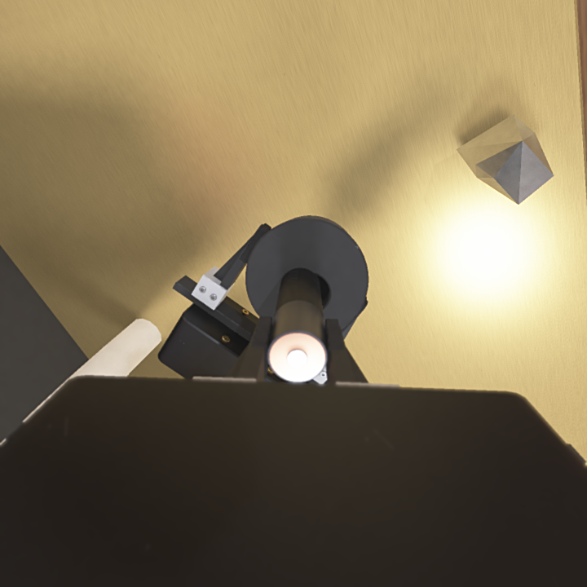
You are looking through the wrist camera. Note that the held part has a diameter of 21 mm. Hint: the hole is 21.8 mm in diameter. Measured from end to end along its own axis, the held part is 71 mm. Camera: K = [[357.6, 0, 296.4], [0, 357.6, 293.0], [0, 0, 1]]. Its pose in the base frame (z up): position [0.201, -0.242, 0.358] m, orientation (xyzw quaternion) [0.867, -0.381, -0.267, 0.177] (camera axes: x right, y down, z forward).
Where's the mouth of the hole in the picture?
(309, 293)
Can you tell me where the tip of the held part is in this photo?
(300, 286)
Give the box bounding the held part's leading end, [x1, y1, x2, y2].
[280, 267, 320, 304]
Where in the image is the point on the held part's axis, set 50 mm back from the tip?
(298, 330)
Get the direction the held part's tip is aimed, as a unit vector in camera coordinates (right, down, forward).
[0.02, -0.37, 0.93]
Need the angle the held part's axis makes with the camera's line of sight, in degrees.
21°
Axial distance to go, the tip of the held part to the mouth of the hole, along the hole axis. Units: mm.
Can't tell exactly when looking along the axis: probably 0 to 18 mm. A look from the side would settle it.
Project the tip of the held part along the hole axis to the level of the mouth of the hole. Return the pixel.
(300, 285)
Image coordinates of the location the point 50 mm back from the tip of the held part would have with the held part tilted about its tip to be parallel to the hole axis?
(292, 314)
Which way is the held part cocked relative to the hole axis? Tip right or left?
Left
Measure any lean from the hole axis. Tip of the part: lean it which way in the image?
Right
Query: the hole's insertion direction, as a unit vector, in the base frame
[-0.40, 0.00, -0.91]
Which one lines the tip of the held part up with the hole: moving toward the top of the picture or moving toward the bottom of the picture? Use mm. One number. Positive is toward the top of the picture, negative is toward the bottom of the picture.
-4.5
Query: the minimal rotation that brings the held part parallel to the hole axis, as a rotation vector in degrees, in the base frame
[-7, 4, 3]
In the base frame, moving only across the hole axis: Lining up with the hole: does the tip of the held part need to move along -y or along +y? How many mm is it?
-y, 6.7 mm
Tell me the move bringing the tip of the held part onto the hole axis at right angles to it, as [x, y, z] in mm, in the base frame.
[-0.2, -6.7, 0.1]
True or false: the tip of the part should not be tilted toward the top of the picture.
True
